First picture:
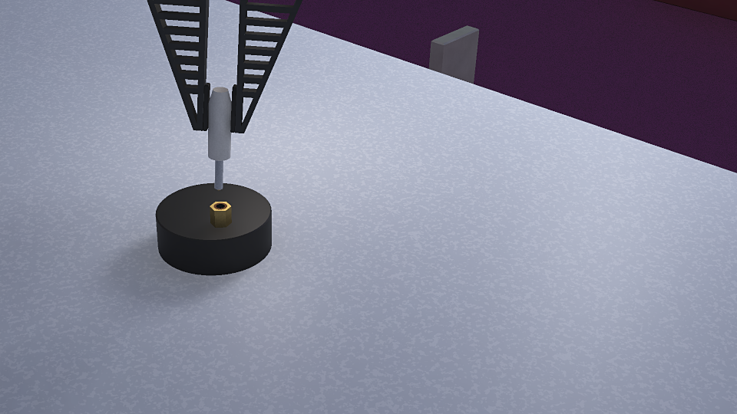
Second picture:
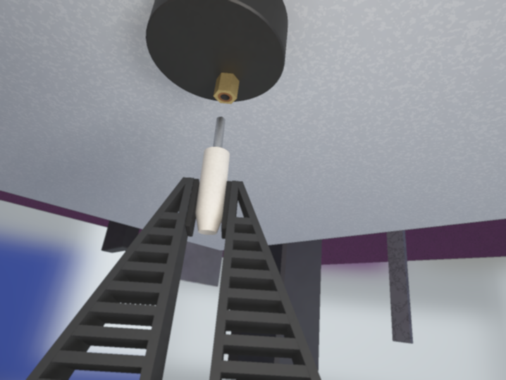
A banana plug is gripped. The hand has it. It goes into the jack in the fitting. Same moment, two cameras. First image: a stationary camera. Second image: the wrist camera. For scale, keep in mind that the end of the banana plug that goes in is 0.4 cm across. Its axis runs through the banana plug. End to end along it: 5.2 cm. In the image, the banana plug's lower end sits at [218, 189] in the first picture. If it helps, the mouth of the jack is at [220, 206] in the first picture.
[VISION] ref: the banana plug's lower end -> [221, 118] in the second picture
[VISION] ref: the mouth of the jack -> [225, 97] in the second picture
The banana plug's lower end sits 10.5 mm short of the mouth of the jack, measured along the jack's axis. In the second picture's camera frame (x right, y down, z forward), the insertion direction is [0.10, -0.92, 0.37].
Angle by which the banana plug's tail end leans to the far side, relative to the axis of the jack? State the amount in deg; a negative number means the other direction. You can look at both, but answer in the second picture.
-2

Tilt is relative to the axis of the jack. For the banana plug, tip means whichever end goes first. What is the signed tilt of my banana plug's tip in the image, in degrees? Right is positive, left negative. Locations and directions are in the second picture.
-2°

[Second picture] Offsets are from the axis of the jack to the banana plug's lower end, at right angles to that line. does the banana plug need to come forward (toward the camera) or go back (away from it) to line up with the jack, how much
forward, 1 mm

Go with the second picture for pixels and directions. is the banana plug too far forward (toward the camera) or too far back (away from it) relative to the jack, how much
too far back, 1 mm
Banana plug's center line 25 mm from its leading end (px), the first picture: [219, 142]
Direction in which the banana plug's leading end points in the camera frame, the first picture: [-0.09, 0.88, 0.47]
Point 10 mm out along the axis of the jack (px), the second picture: [221, 115]
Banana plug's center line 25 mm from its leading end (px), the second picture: [215, 168]
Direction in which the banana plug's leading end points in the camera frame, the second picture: [0.06, -0.91, 0.40]
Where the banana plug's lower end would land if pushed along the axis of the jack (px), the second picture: [224, 98]
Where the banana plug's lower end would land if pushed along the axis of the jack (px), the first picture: [219, 207]

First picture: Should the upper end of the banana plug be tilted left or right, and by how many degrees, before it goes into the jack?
Left, 3 degrees
